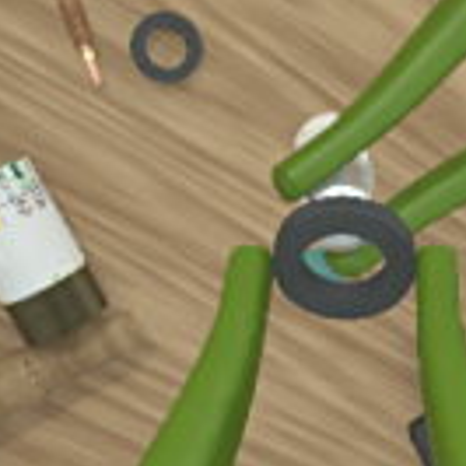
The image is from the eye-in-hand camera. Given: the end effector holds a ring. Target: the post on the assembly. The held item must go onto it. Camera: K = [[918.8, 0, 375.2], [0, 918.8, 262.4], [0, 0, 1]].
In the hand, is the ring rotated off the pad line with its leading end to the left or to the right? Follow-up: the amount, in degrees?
Can't tell exactly from this view: probably between 5° left and 26° right. I'd look again from closer, or from another side.
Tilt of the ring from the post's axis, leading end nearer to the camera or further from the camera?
nearer
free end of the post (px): (342, 222)
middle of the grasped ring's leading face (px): (345, 250)
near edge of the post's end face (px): (338, 198)
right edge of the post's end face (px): (367, 218)
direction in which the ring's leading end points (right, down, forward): [0.02, -0.66, 0.75]
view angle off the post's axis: 19°
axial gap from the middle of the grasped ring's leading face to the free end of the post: 12 mm
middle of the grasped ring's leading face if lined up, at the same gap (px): (345, 242)
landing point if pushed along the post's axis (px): (341, 229)
